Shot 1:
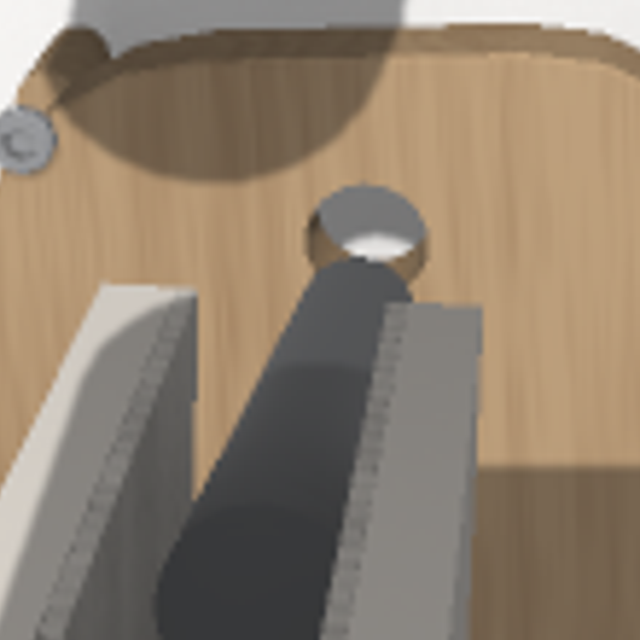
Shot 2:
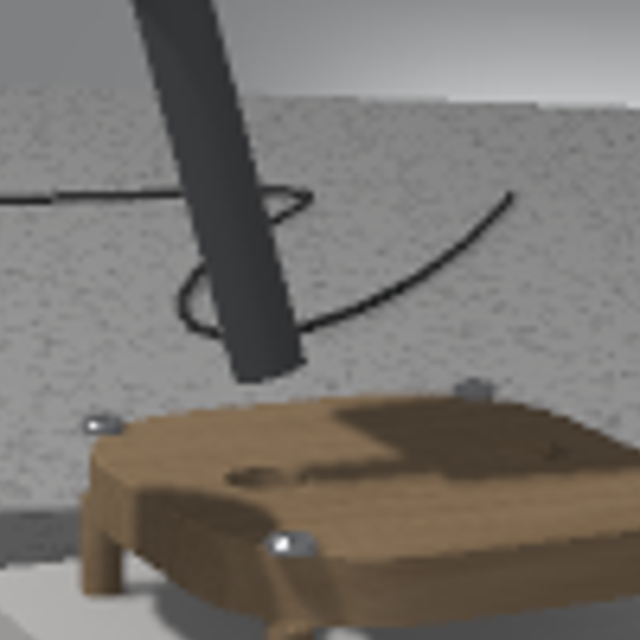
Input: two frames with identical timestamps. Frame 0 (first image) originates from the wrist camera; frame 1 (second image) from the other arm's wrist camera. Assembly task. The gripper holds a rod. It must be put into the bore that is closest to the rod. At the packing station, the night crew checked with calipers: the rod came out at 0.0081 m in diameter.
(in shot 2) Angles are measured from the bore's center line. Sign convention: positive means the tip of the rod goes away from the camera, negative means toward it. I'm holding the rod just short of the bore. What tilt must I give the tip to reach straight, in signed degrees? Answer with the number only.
-4

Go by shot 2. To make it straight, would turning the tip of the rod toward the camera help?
Yes

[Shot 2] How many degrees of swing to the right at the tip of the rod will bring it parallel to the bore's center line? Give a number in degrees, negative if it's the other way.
-15

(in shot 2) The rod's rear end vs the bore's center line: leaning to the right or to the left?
Left
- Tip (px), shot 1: (357, 314)
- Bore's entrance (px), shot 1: (366, 242)
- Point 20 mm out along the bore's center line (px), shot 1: (339, 360)
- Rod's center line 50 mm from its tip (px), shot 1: (302, 478)
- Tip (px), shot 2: (269, 369)
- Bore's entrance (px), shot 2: (266, 479)
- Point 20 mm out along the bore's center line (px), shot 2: (269, 297)
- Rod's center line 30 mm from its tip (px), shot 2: (198, 98)
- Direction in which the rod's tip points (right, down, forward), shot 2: [0.25, 0.89, 0.39]
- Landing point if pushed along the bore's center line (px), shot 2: (267, 477)
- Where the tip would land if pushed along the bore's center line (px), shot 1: (372, 246)
